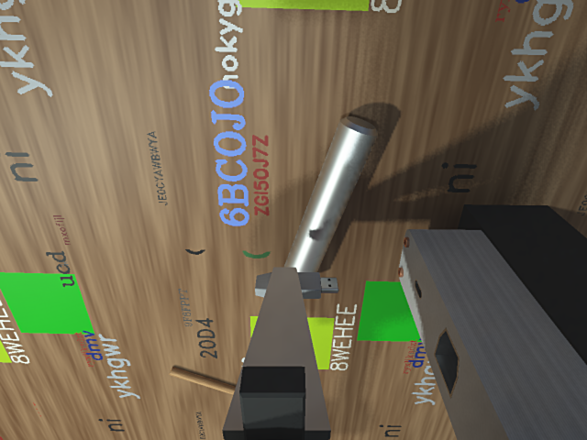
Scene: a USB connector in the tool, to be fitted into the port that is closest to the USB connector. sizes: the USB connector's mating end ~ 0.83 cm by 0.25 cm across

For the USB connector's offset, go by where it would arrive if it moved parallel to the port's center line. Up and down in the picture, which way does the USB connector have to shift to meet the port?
Down
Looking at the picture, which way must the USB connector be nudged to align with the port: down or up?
Down
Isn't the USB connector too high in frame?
Yes
